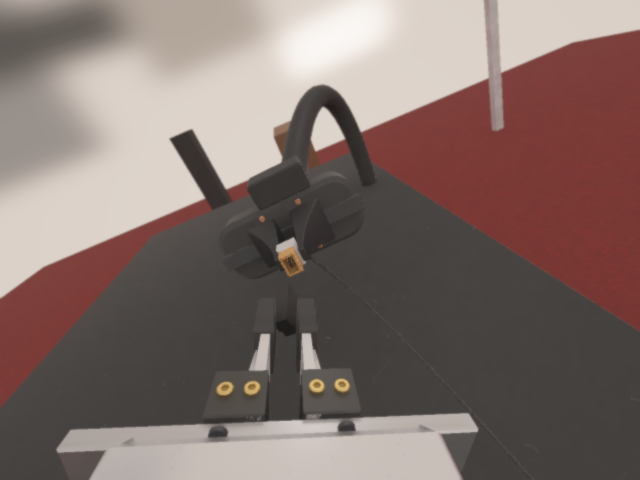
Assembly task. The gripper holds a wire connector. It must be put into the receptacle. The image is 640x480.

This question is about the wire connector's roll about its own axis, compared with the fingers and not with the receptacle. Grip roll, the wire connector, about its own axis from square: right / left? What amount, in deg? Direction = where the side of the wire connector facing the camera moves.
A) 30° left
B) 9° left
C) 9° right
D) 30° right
A
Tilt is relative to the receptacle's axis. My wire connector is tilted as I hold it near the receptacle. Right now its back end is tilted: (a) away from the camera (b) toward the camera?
a
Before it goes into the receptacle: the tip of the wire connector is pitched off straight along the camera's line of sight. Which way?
Toward the lens
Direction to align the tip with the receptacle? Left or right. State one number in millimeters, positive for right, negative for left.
2
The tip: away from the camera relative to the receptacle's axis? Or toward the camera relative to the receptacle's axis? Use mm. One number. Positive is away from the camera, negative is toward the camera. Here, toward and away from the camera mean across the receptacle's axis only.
1
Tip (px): (287, 291)
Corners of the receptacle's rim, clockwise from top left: (282, 260), (291, 255), (299, 269), (290, 274)
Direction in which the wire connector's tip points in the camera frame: [-0.05, -0.63, 0.78]
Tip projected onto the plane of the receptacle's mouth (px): (288, 266)
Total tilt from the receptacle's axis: 16°
